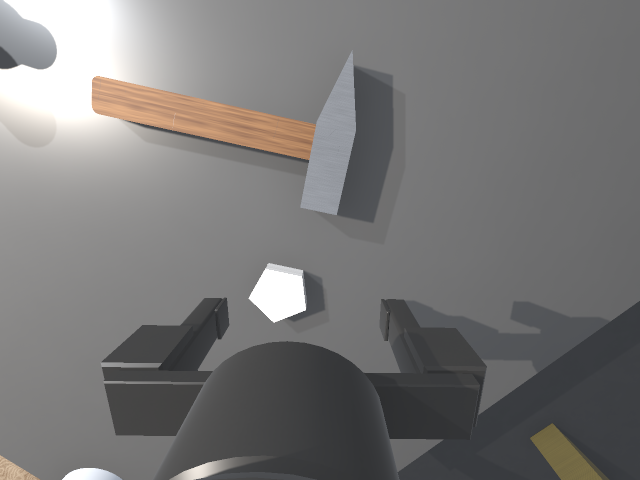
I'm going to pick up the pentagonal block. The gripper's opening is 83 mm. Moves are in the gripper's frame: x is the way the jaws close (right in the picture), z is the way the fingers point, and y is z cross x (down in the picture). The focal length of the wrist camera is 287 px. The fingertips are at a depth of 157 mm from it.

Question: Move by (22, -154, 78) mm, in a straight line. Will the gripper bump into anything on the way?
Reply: No

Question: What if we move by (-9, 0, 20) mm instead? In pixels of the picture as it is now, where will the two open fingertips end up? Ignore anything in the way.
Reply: (223, 295) and (358, 296)

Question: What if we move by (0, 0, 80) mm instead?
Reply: (259, 262) and (361, 263)
